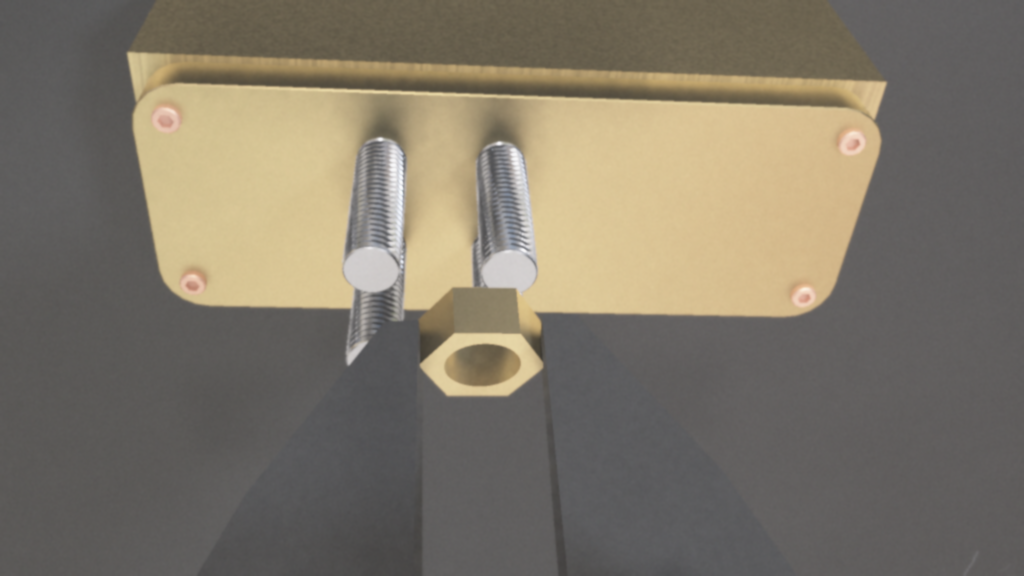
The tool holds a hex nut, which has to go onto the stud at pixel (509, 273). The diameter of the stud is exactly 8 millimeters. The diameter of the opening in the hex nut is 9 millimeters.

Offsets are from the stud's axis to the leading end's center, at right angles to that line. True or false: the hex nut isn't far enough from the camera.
True
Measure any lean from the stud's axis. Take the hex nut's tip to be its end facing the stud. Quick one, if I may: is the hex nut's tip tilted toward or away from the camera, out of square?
Toward
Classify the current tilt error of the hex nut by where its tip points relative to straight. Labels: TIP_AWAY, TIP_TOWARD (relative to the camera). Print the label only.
TIP_TOWARD
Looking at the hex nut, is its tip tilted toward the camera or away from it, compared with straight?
toward
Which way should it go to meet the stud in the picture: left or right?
Right
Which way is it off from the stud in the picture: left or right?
Left
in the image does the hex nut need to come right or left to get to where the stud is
right
